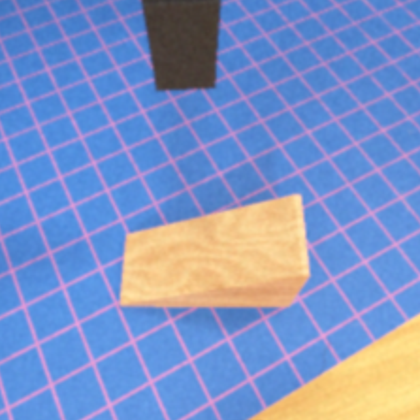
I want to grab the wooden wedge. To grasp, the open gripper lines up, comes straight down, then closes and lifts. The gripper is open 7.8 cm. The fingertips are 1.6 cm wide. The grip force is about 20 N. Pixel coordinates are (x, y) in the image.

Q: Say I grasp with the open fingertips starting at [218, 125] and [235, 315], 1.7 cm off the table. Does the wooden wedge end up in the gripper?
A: Yes.
